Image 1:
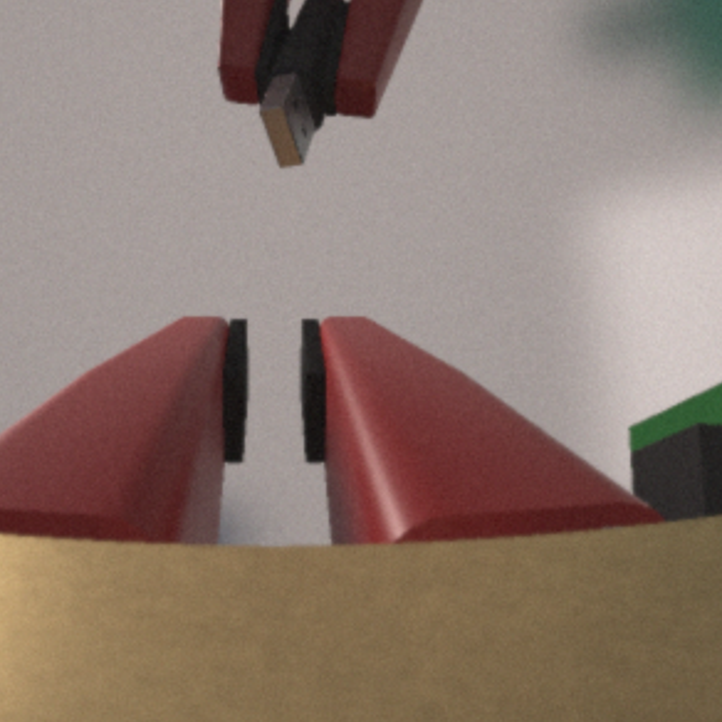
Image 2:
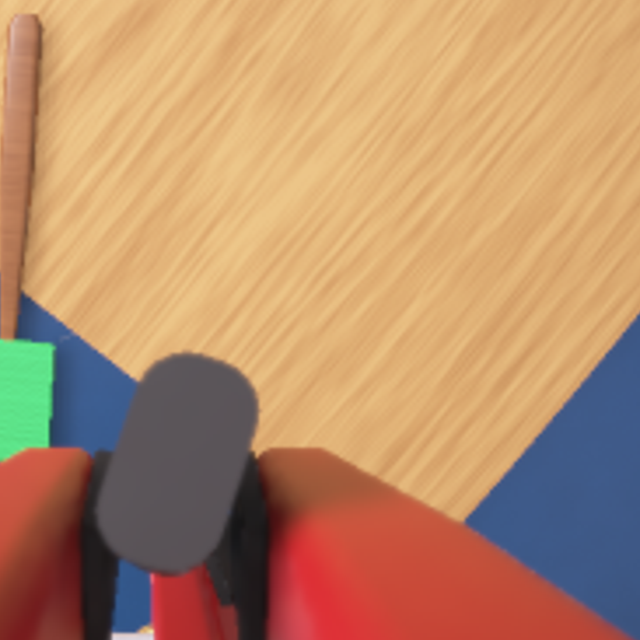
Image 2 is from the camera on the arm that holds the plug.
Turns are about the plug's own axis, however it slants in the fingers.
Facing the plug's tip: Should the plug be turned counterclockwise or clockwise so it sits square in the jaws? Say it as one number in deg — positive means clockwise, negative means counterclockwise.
18
